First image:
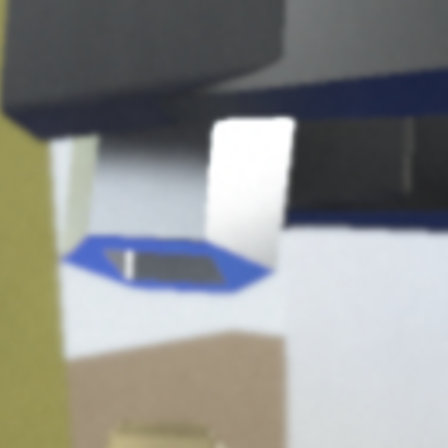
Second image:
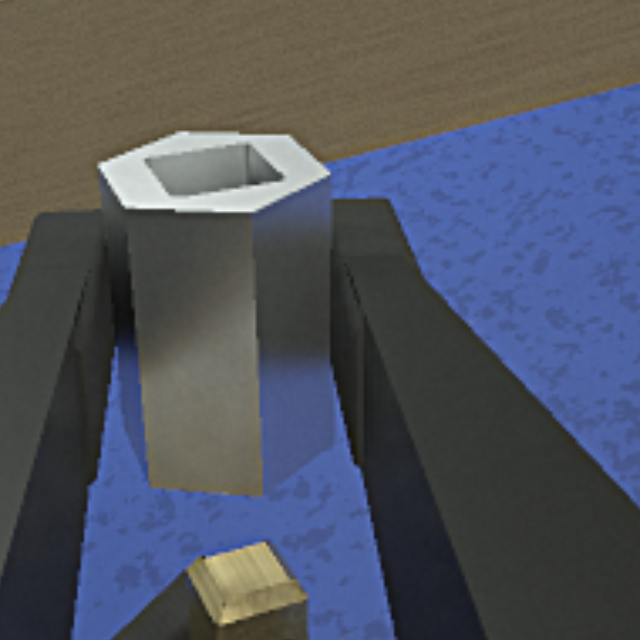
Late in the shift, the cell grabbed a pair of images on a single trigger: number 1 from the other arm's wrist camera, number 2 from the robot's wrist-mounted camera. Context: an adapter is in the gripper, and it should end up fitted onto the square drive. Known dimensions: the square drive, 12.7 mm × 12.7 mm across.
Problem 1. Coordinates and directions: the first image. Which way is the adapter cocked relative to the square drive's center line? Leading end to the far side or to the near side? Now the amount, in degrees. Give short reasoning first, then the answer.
Leading end at (166, 268)
10 mm back along its center line: (174, 187)
If it were straight, that would be at (171, 187)
The difference has a component of 1.0 px to the near side
At about 2.97 px/mm, that's 1.0 / 2.97 = 0.3 mm
Its rear end leans asin(0.3 / 10) = 2° that way, so its leading end points to the far side
So: Far side, 2°

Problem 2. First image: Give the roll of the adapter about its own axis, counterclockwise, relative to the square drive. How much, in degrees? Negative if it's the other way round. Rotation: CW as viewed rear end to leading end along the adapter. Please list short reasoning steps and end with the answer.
Across its leading end, its midline runs from (66, 262) to (270, 273)
Matched to the square drive, that would run from (65, 261) to (270, 274)
So it's rolled about 2° clockwise
So: -2

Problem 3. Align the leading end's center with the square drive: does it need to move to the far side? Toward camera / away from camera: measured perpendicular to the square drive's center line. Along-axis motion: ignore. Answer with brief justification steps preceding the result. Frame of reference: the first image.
The first image: leading end at (166, 268), square drive at (170, 428)
The second image: leading end at (227, 436), square drive at (245, 569)
Let g be the gap along the axis, d the offset away from the first image's camera, and s the offset to the right in the first image
s ≈ -1.4 mm
In the first image it looks 19.3 mm out along the axis: 0.99 g - 0.16 d = 19.3
In the second image it looks -1.5 mm across the axis (right is positive): 0.88 d + 0.48 s = -1.5
Solving: g = 19.3 mm, d = -0.9 mm
So: Yes
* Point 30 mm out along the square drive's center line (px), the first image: (183, 186)
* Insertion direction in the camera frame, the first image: [-0.05, 0.99, -0.09]
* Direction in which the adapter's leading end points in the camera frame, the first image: [-0.09, 0.99, -0.06]
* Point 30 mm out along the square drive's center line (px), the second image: (237, 362)
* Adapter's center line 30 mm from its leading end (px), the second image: (215, 216)
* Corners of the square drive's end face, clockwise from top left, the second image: (194, 556), (268, 536), (298, 582), (221, 605)
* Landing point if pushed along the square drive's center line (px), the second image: (233, 566)
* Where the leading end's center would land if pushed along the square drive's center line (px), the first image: (158, 426)

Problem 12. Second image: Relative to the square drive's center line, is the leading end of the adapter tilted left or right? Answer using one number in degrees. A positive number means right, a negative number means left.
0
